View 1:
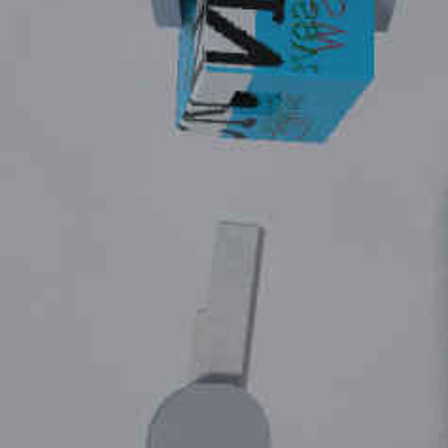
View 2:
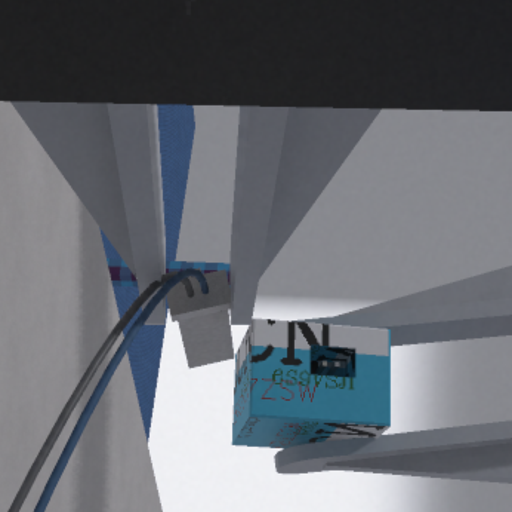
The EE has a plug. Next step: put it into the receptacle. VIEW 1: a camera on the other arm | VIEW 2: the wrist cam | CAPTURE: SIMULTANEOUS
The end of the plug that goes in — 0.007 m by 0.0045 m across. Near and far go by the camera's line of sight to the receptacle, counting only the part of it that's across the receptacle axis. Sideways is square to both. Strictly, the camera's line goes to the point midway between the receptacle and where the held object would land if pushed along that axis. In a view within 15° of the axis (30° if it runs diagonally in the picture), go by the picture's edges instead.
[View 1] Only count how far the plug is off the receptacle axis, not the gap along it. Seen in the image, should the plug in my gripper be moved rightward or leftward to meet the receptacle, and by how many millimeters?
Rightward, 1.0 mm
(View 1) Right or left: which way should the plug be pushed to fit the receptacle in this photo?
It should be pushed to the right.
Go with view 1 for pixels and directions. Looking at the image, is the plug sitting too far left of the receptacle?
Yes
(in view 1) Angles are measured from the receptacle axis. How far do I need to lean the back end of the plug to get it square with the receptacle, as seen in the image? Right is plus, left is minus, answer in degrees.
5.7°
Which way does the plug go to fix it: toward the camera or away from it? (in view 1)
Toward the camera, 20.7 mm.
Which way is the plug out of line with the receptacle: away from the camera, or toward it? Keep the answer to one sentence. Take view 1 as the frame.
It is out of line away from the camera.
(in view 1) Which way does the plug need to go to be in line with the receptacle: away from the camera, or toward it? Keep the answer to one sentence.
It needs to go toward the camera.
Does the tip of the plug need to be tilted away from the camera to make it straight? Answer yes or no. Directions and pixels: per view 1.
yes
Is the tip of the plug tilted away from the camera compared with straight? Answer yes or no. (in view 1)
no
